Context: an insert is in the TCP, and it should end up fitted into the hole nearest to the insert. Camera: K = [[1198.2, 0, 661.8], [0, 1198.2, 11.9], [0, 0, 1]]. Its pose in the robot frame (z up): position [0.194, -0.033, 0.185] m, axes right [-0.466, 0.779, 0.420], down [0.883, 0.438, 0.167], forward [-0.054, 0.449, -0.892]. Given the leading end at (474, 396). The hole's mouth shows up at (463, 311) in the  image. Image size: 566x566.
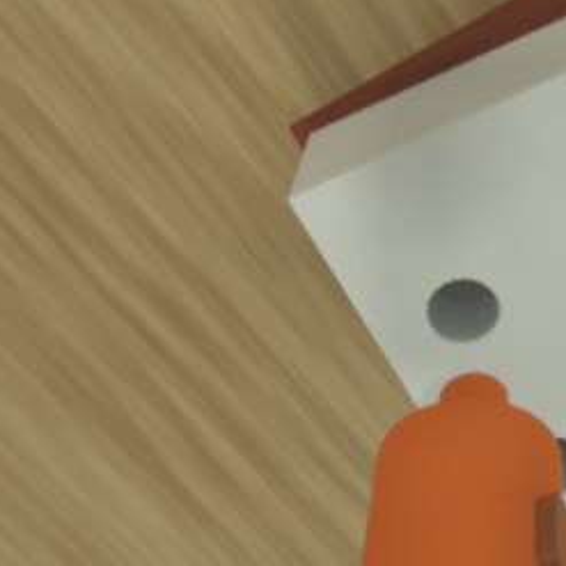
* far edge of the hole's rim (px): (462, 342)
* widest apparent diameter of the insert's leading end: 66 px
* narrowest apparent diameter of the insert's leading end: 46 px
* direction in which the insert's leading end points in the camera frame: [-0.09, -0.49, 0.87]
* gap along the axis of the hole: 16 mm
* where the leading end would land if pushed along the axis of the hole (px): (476, 327)
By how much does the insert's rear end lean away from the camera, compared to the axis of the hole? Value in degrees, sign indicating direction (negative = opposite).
11
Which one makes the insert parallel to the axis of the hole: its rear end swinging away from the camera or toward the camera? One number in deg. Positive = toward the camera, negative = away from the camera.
11
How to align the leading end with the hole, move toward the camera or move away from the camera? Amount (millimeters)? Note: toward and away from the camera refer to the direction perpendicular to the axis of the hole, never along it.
toward, 3 mm
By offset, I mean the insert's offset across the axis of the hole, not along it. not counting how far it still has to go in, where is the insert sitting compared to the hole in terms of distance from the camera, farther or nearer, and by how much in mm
farther, 3 mm
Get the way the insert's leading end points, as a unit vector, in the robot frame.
[-0.44, 0.11, -0.89]
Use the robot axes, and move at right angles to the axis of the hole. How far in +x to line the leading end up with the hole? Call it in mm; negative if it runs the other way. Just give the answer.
-2
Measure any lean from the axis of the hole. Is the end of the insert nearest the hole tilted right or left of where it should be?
right
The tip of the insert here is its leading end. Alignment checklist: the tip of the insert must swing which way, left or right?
left
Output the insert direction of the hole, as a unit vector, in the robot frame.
[-0.27, 0.18, -0.95]
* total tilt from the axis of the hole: 11°
